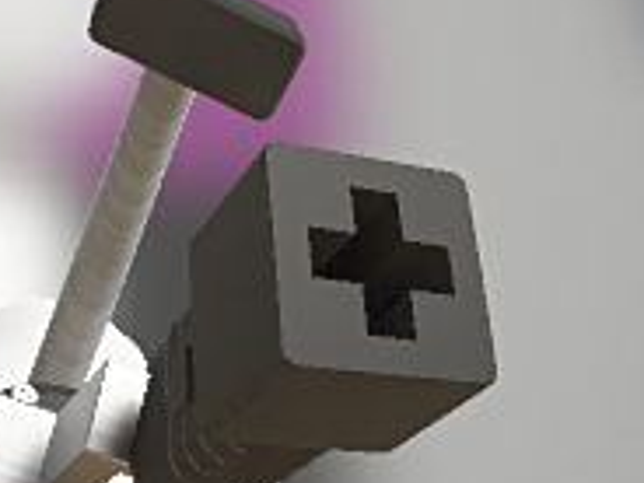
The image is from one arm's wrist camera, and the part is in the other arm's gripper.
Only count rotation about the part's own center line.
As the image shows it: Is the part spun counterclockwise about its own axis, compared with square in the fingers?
yes
